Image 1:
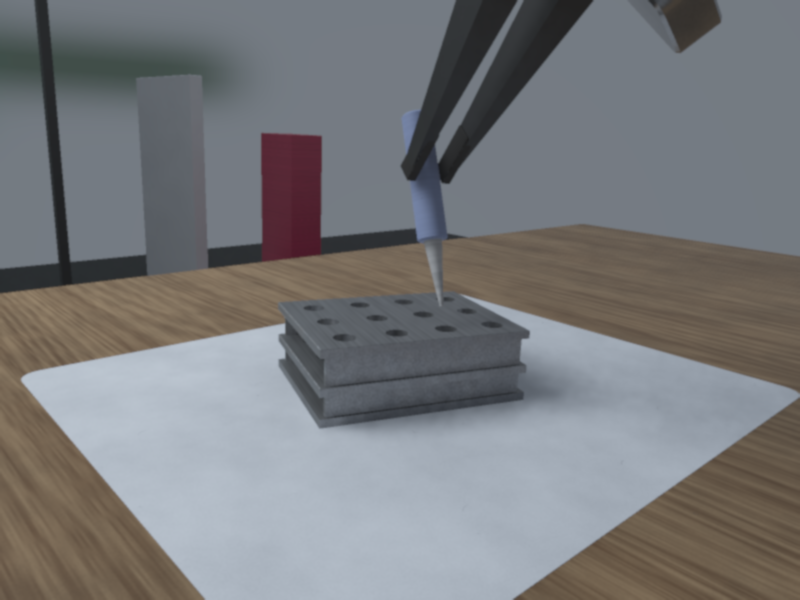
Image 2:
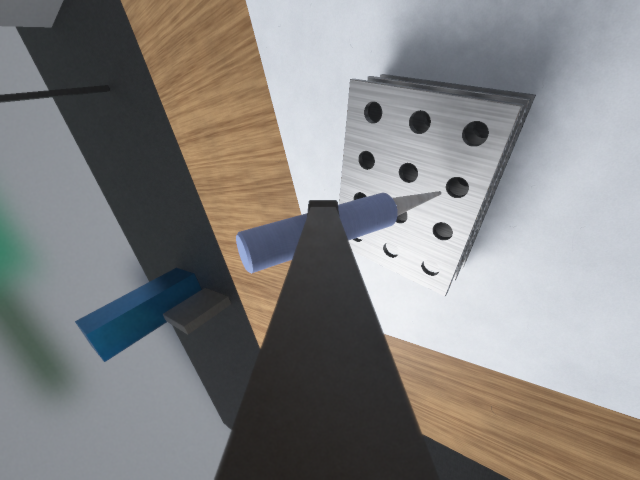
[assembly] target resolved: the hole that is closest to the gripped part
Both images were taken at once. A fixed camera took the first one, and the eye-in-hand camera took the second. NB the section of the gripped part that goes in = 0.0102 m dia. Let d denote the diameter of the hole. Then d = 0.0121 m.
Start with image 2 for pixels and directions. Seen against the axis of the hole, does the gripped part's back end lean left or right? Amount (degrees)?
22° left
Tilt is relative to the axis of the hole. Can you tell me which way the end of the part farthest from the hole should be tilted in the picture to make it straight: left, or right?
Right
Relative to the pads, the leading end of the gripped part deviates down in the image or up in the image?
up
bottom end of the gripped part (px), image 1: [441, 306]
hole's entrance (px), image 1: [445, 328]
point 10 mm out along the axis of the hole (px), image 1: [447, 311]
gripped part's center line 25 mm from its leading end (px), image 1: [435, 260]
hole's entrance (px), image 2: [457, 187]
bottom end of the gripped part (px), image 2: [439, 193]
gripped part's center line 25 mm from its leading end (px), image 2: [404, 203]
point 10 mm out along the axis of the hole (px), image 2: [450, 193]
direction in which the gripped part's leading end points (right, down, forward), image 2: [0.87, -0.28, 0.41]
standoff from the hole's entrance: 11 mm
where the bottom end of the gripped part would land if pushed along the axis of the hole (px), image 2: [447, 186]
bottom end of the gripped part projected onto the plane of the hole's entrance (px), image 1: [440, 326]
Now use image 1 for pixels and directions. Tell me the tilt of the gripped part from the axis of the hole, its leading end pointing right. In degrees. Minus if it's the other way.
+11
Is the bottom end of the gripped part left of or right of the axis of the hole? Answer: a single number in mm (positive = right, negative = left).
-3
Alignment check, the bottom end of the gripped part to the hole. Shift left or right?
right
